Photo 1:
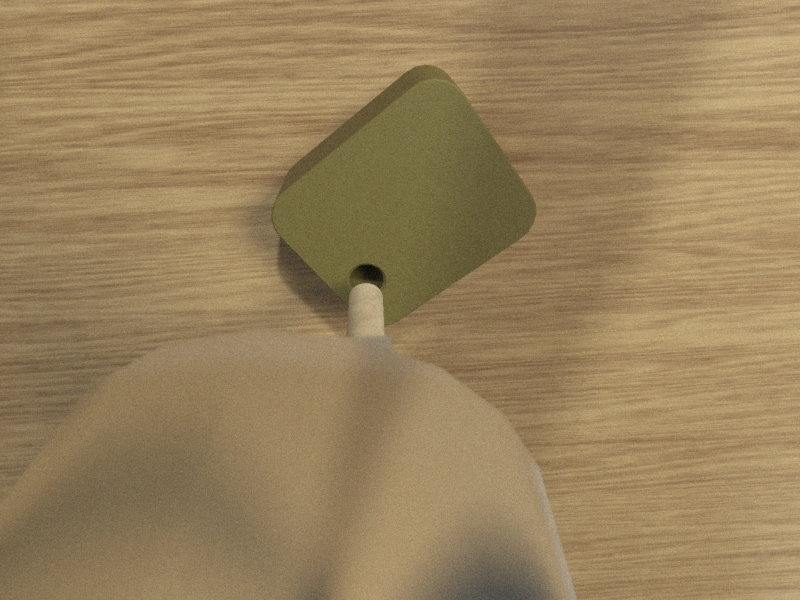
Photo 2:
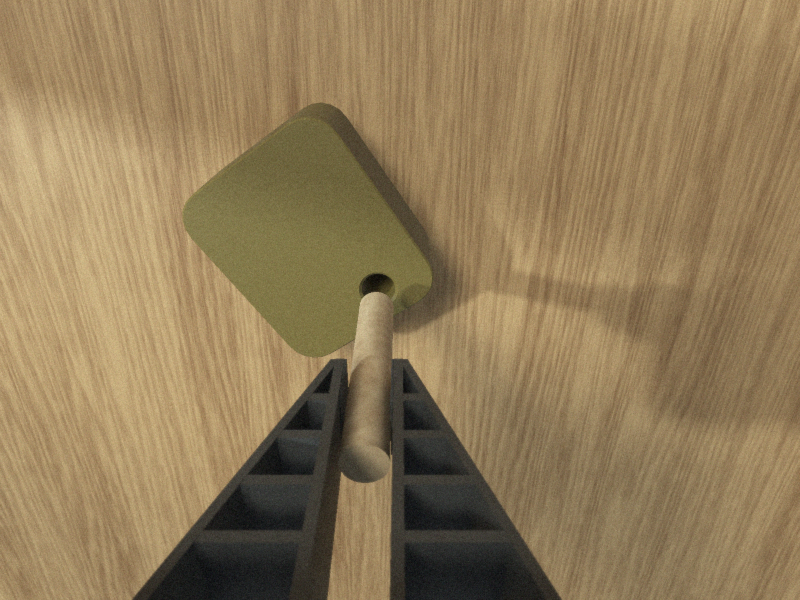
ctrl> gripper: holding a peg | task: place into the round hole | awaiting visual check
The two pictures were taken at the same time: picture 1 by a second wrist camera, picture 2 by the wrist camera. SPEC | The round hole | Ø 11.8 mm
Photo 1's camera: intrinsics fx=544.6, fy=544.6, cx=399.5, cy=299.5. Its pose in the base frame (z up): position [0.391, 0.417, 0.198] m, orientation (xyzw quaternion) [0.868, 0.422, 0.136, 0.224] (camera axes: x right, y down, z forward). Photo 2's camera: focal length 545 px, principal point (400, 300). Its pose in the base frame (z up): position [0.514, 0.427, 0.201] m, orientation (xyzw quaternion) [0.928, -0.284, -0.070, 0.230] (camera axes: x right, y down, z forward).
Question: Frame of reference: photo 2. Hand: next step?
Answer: It's lined up and straight, so push it straight in.
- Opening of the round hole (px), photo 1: (366, 281)
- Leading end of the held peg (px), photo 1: (365, 298)
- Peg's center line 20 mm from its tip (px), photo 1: (365, 332)
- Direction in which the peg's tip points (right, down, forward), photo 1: [-0.05, -0.50, 0.86]
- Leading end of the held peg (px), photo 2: (376, 307)
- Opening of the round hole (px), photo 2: (378, 290)
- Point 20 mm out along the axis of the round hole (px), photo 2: (376, 318)
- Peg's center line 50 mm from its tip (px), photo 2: (369, 402)
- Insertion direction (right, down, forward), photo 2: [0.00, -0.47, 0.88]
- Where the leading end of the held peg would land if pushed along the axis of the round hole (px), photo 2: (377, 290)
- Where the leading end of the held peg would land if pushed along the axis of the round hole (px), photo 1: (366, 280)
